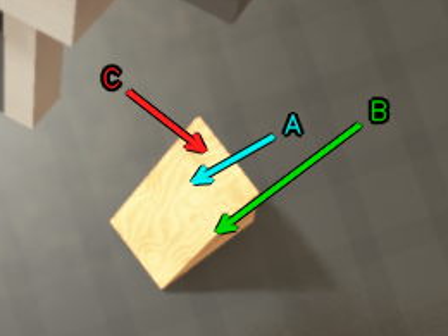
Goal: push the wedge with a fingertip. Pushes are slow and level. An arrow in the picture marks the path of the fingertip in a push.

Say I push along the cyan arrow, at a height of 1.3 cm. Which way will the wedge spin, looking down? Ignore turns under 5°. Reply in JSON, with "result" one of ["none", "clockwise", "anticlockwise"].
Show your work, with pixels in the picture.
The push goes from [272, 137] to [195, 181].
In the picture, it goes mostly left.
The center of mass is at [194, 202].
The push's line passes above the center of mass.
Pushing left, above the center of mass, turns it counterclockwise.
Answer: {"result": "anticlockwise"}
